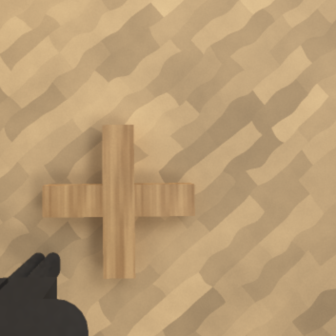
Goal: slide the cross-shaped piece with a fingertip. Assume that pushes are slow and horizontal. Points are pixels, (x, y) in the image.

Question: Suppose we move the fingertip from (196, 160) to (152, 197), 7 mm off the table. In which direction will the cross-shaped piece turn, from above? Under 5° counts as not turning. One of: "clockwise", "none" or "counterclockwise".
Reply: clockwise
